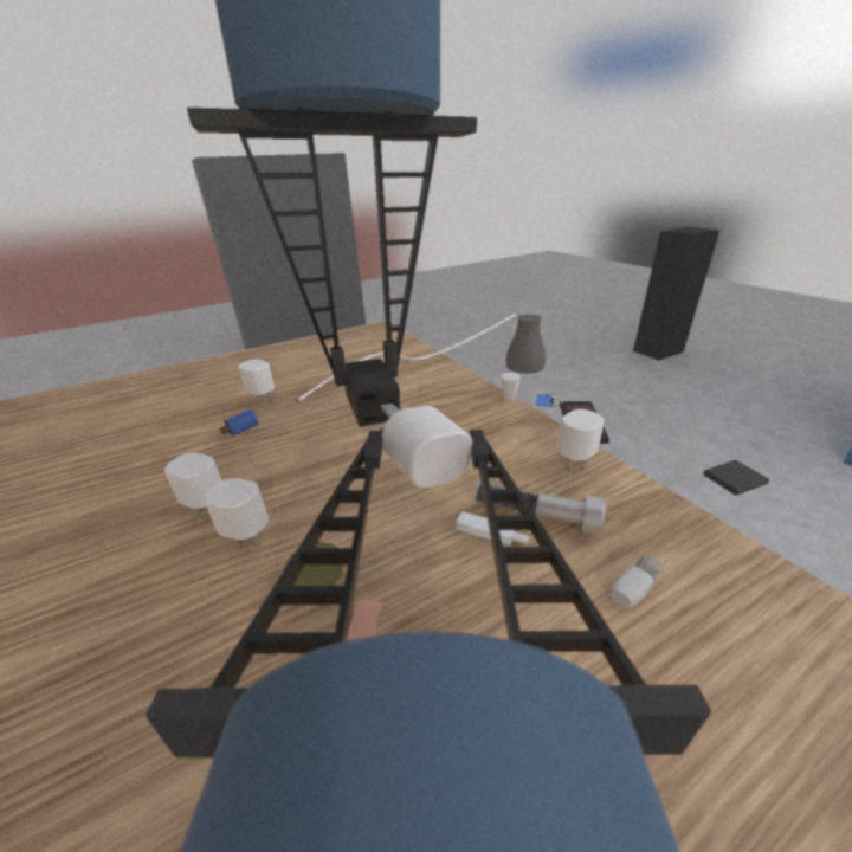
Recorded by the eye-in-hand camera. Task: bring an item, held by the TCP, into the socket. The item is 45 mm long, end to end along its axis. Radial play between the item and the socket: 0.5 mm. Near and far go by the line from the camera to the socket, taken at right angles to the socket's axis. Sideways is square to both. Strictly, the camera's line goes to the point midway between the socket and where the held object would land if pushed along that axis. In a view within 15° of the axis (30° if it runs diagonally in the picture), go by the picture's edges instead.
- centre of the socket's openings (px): x=379, y=406
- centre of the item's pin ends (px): x=394, y=415
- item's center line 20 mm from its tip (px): x=413, y=433
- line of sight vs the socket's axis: 30°
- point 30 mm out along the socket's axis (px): x=395, y=436
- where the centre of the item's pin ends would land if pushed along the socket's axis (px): x=390, y=408
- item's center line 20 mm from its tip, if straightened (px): x=406, y=435
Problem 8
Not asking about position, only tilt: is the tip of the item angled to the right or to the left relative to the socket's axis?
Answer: left
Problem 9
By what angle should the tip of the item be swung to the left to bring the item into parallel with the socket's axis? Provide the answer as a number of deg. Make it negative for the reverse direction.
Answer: -10
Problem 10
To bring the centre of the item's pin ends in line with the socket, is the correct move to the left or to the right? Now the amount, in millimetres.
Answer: 4.6 mm left
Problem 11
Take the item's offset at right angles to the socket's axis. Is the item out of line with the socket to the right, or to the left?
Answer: right
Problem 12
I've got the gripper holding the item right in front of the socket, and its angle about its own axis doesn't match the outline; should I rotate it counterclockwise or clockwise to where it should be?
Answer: Rotate it 7° counterclockwise.
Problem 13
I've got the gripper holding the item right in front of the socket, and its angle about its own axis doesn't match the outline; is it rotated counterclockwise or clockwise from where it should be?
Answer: It's rotated 7° clockwise from where it should be.
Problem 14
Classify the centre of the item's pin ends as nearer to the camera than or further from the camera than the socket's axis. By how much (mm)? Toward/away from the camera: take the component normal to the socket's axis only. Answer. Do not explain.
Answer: 4.3 mm further
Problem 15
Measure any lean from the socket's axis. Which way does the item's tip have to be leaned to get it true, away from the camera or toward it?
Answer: Away
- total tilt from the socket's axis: 11°
